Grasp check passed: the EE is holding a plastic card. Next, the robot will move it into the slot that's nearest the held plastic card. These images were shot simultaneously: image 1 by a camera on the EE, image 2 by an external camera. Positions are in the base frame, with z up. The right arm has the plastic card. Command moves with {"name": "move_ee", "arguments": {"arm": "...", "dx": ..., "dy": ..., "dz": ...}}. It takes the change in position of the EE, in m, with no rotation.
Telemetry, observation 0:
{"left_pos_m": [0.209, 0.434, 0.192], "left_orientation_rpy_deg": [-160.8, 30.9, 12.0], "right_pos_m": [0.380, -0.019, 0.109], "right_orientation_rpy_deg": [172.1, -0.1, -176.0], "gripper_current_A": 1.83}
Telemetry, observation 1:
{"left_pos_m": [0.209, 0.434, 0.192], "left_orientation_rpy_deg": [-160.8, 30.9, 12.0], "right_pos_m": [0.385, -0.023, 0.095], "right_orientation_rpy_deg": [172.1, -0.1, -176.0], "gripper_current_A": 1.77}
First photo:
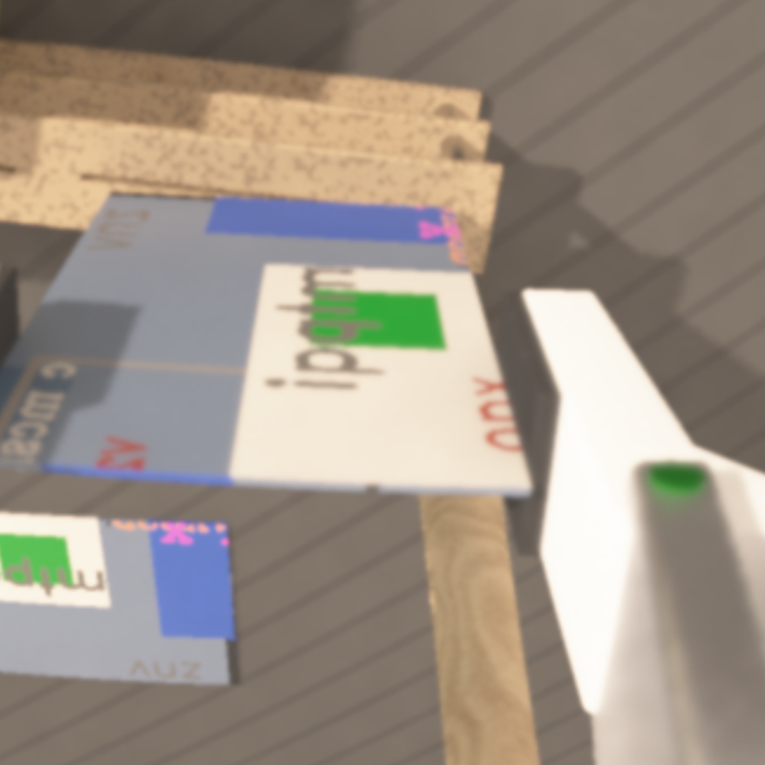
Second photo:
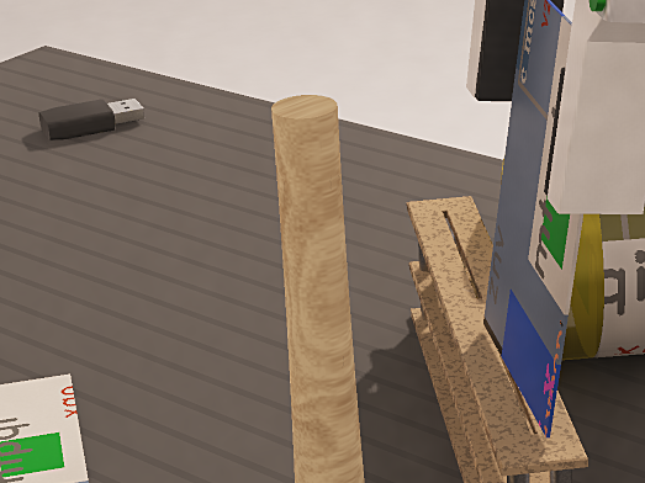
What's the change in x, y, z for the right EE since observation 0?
[0.005, -0.004, -0.014]

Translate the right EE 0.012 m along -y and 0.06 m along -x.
{"name": "move_ee", "arguments": {"arm": "right", "dx": -0.060, "dy": -0.012, "dz": 0.000}}
